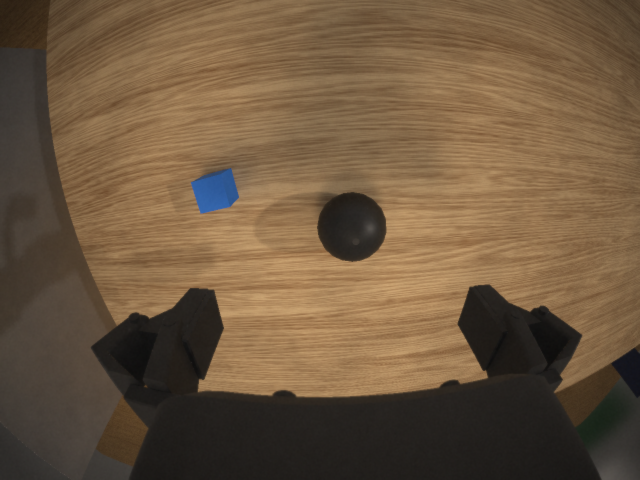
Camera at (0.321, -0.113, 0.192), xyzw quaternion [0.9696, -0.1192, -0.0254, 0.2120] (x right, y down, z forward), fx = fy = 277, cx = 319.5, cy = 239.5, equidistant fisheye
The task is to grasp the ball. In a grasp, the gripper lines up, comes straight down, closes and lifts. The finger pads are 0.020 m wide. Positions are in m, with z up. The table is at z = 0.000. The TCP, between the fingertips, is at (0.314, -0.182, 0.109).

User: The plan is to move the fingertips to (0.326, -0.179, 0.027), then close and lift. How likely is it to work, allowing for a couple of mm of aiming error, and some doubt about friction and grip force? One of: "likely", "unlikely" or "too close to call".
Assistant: likely

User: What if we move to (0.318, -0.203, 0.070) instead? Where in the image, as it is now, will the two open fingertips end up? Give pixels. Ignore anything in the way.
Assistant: (261, 292) and (439, 290)

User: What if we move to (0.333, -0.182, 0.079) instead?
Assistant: (273, 264) and (471, 261)

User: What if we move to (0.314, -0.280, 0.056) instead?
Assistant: (297, 363) and (427, 357)

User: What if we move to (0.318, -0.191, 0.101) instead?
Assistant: (240, 313) and (462, 308)

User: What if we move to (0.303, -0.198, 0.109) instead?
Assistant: (213, 339) and (438, 337)

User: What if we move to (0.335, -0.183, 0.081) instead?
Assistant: (276, 266) and (475, 263)

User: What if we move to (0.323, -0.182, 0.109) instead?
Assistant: (238, 306) and (480, 300)
